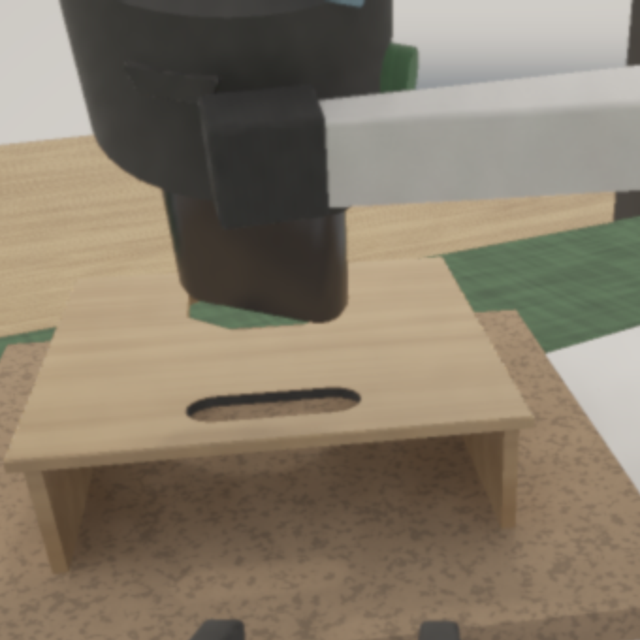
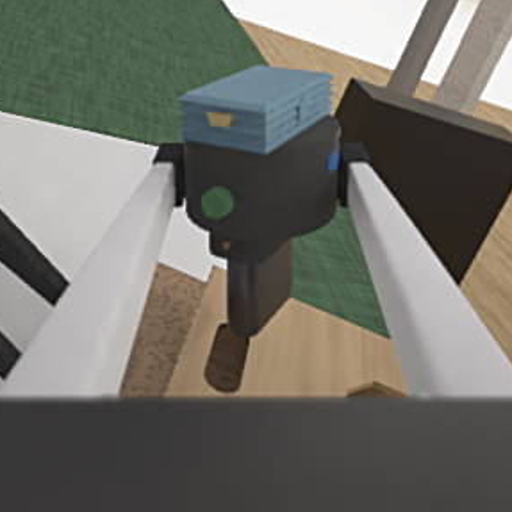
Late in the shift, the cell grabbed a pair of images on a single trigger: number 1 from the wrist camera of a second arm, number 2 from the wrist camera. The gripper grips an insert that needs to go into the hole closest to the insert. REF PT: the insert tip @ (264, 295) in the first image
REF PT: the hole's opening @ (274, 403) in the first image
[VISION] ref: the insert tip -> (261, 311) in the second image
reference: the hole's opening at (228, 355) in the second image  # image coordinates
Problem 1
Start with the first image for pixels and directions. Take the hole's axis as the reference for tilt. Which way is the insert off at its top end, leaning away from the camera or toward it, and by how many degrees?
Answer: Toward the camera, 22°

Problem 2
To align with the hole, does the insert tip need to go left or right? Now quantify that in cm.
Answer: left, 0.05 cm

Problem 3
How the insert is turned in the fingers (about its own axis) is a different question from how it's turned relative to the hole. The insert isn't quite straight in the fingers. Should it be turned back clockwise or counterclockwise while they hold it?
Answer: It should be turned back counterclockwise, 28 degrees.

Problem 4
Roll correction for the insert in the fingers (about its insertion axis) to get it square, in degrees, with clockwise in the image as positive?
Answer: -28°

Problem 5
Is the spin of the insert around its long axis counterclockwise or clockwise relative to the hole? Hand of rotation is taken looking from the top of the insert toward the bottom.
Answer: clockwise

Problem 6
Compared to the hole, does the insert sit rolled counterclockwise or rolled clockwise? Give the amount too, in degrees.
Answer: clockwise, 21°

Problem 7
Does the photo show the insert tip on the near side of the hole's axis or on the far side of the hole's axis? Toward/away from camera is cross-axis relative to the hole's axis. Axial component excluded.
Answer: far side

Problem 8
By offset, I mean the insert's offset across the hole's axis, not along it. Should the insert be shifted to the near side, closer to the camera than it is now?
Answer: Yes
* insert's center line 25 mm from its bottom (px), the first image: (250, 174)
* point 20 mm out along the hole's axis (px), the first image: (262, 302)
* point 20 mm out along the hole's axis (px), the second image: (250, 305)
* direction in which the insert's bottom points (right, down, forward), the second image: [0.00, 0.97, 0.24]
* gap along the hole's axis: 2.00 cm
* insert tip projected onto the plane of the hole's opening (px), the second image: (238, 360)
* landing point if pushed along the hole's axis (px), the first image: (276, 396)
